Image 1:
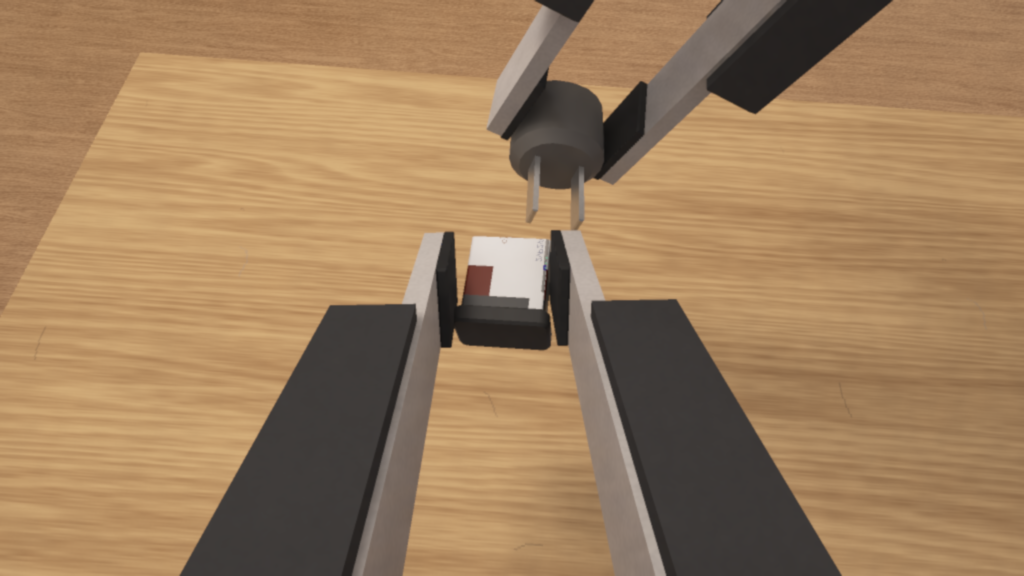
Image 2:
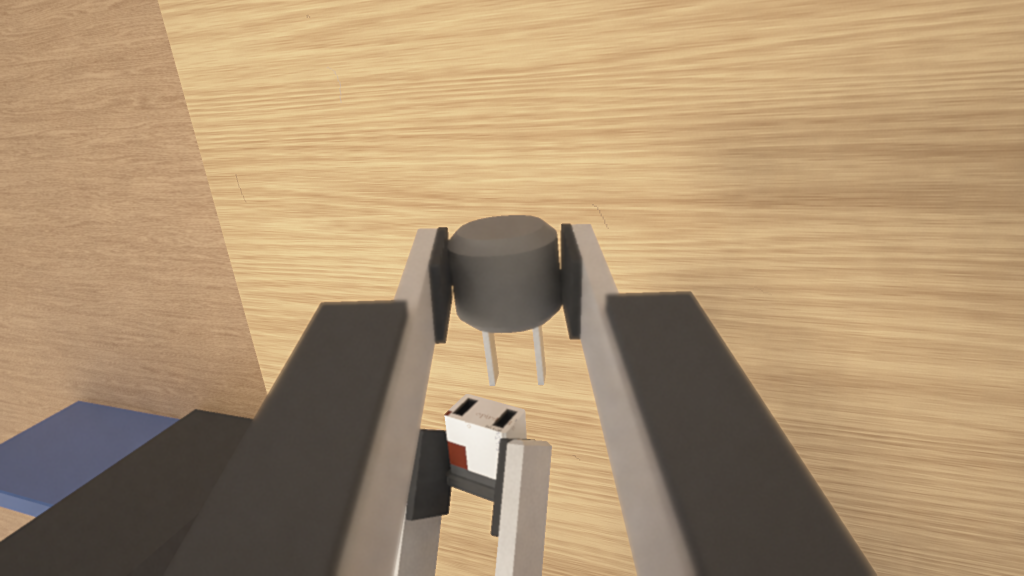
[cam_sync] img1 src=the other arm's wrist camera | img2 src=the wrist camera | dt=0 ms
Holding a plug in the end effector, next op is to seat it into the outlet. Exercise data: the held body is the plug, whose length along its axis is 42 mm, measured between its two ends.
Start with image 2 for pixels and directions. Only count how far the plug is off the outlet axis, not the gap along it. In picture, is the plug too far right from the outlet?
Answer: Yes
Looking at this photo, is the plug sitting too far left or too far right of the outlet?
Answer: It's sitting too far right.
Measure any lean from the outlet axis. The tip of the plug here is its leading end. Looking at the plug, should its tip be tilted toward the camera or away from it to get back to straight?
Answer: away
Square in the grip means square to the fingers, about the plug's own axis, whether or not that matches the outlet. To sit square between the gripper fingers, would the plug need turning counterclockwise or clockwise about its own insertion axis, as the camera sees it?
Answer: Counterclockwise
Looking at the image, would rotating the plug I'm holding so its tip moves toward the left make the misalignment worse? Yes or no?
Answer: No
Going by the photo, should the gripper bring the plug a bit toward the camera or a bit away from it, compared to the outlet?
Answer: A bit away from the camera, 3 mm.
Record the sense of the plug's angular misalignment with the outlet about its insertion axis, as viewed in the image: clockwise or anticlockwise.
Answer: anticlockwise
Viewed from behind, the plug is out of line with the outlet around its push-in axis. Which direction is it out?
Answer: Counterclockwise
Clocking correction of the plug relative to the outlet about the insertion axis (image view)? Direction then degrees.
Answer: CW 21 deg
